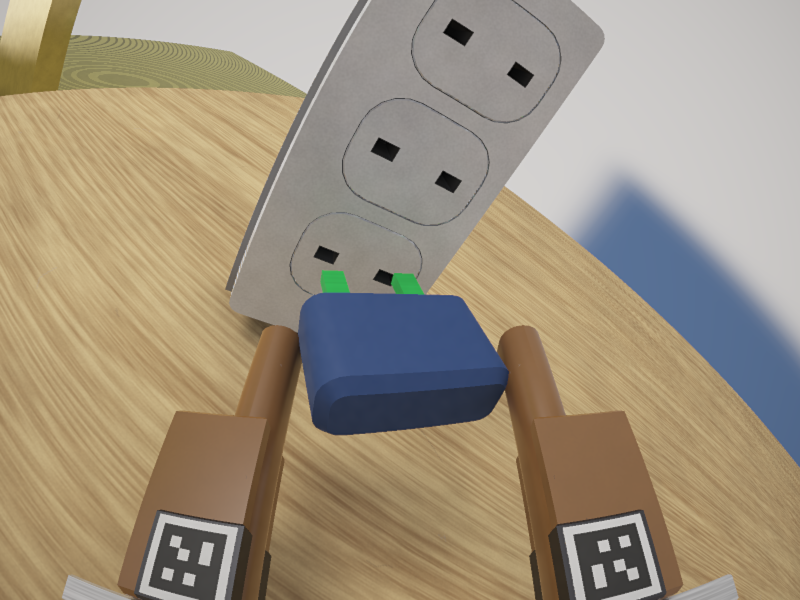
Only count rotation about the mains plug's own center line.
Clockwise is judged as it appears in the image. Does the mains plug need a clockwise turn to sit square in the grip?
no
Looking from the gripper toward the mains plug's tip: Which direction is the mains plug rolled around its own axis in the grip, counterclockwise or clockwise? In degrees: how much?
14° clockwise
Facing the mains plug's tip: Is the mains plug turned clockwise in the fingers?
no
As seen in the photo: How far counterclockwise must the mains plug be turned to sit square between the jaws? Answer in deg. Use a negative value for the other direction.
14
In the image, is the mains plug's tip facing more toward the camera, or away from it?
away
